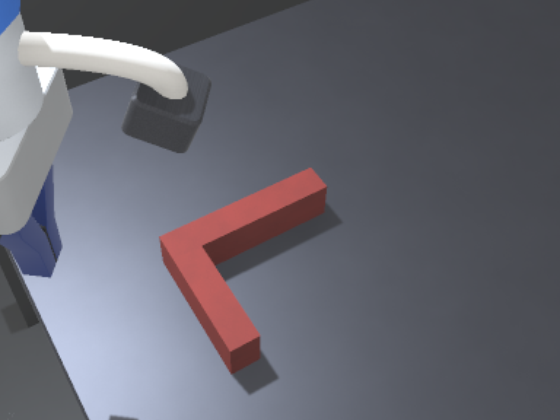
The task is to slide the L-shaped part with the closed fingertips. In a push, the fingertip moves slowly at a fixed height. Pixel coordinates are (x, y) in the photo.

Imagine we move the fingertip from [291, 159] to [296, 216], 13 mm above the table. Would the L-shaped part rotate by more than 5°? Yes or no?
Yes
